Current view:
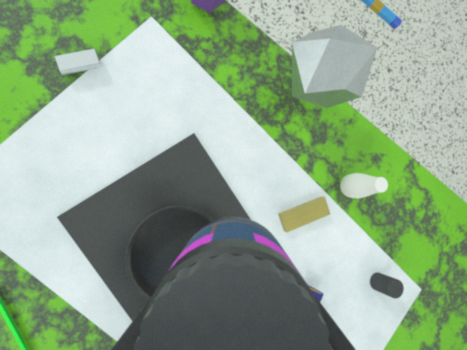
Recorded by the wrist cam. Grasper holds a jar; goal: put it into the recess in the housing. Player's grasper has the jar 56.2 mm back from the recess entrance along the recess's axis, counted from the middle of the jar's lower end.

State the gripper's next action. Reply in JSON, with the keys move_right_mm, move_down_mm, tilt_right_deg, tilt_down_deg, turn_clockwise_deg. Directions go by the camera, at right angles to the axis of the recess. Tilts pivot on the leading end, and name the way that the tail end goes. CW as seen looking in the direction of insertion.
{"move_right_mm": -29.7, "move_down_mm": 2.8, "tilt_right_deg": 14, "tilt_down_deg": -3, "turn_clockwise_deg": 0}
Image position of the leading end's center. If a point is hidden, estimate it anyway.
(233, 267)
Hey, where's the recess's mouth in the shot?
(178, 256)
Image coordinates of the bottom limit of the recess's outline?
(178, 303)
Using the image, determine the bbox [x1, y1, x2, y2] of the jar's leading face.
[185, 219, 281, 316]
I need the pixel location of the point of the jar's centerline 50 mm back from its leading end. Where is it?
(233, 303)
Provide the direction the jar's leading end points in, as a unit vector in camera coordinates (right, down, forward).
[0.00, 0.01, 1.00]
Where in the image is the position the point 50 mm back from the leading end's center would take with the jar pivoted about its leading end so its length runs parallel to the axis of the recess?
(260, 295)
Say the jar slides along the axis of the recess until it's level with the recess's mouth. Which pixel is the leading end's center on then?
(216, 250)
